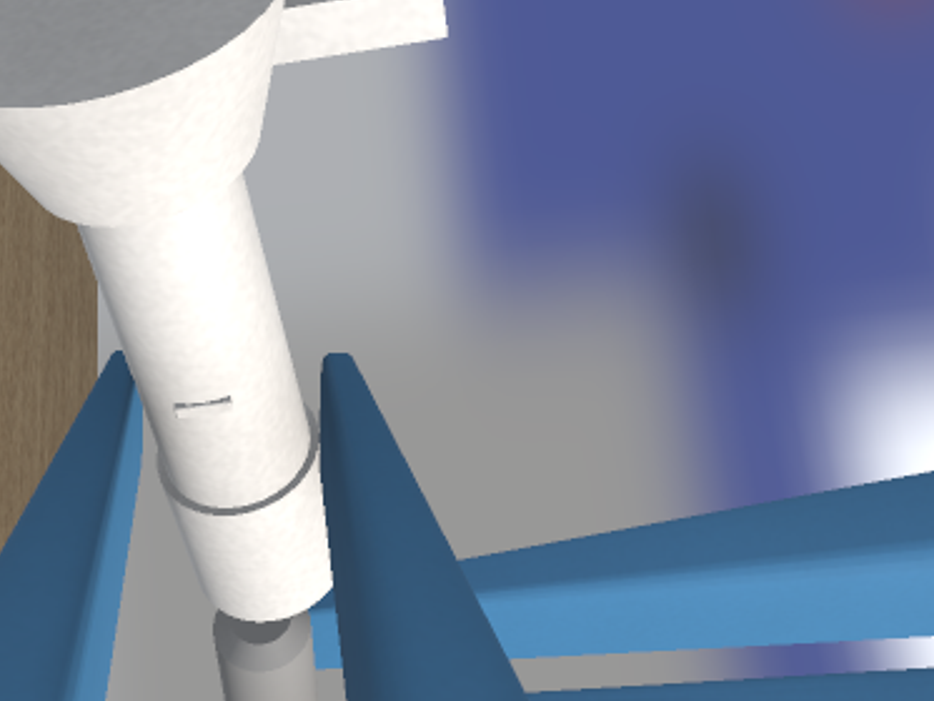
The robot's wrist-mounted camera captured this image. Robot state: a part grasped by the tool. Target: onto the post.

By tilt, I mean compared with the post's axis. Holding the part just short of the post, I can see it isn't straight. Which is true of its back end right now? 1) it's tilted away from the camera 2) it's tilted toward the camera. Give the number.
1

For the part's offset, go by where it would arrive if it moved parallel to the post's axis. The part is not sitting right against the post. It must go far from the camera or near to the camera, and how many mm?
Near to the camera, by 1.1 mm.

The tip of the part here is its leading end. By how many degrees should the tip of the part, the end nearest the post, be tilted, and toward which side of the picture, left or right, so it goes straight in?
7° to the left

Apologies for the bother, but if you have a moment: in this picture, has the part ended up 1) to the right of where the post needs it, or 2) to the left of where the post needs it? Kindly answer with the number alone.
1
